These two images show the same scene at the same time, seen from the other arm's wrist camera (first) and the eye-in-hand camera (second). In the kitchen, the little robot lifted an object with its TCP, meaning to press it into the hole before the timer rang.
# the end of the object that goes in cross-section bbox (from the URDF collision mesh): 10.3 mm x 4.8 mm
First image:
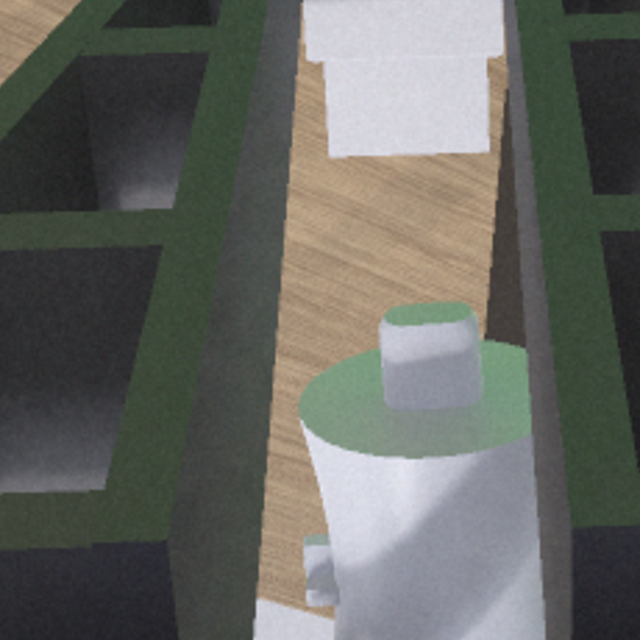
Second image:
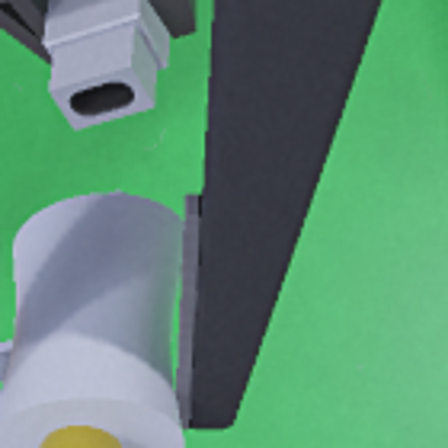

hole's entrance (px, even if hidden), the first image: (409, 129)
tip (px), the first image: (428, 313)
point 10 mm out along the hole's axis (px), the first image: (413, 217)
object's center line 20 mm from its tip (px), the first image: (439, 480)
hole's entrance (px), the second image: (102, 99)
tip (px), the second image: (104, 204)
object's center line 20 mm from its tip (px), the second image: (96, 295)
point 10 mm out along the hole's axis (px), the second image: (98, 140)
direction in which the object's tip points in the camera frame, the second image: [0.02, -0.76, 0.65]
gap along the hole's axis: 23 mm
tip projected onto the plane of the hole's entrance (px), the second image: (113, 106)
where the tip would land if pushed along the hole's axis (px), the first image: (420, 118)
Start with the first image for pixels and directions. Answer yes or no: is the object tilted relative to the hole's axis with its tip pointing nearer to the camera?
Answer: no
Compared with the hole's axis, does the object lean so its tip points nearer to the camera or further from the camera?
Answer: further
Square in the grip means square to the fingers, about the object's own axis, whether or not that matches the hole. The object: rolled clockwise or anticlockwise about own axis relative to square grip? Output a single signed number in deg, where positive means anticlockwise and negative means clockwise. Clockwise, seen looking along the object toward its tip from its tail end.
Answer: 22
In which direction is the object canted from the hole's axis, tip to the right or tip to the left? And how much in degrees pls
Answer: 2° left
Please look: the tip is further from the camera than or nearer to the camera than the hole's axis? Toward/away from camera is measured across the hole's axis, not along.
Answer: further
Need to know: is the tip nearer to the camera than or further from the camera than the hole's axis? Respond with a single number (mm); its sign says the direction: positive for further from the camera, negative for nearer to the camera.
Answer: 2
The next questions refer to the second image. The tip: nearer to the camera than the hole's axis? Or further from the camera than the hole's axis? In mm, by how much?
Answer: 1 mm further
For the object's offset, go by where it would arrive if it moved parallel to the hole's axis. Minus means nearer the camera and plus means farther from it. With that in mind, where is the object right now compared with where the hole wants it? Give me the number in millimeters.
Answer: +1 mm
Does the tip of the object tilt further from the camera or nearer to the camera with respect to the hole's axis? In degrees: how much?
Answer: 4° further
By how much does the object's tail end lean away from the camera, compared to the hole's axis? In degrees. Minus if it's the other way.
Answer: -4
